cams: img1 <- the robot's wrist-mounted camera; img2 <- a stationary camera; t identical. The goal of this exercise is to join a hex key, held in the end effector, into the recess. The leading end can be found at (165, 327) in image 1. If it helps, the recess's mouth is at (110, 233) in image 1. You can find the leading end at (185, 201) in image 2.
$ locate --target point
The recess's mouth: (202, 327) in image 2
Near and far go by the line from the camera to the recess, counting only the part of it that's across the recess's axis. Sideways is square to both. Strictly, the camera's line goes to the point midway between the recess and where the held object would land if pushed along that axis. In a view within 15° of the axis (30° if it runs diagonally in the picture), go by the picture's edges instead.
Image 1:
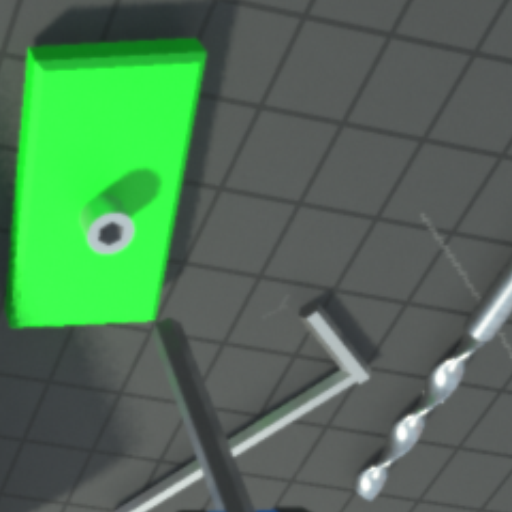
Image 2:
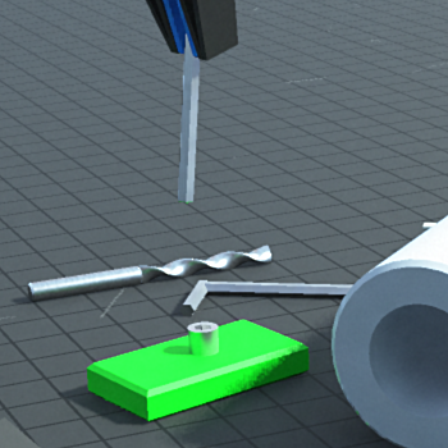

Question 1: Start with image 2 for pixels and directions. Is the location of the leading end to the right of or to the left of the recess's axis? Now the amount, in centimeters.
left, 0.20 cm

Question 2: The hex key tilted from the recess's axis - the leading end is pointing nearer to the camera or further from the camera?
nearer

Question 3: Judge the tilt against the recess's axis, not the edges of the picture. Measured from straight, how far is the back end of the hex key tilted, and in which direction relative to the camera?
4°, away from the camera

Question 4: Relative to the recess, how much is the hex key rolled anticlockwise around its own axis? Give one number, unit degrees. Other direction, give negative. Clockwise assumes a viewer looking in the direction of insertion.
-2

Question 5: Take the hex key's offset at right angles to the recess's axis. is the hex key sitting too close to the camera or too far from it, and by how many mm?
too close to the camera, 1.8 mm

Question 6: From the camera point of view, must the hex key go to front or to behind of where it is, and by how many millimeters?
To behind, 1.8 mm

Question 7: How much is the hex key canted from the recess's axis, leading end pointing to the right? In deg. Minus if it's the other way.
-5

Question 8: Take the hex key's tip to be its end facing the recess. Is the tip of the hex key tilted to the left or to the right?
The tip is tilted to the left.
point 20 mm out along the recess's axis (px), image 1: (152, 322)
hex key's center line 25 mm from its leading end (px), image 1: (233, 504)
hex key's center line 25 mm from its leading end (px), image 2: (191, 63)
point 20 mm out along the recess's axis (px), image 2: (197, 224)
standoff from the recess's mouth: 2.50 cm
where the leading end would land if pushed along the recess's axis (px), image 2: (192, 331)
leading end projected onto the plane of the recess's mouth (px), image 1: (111, 214)
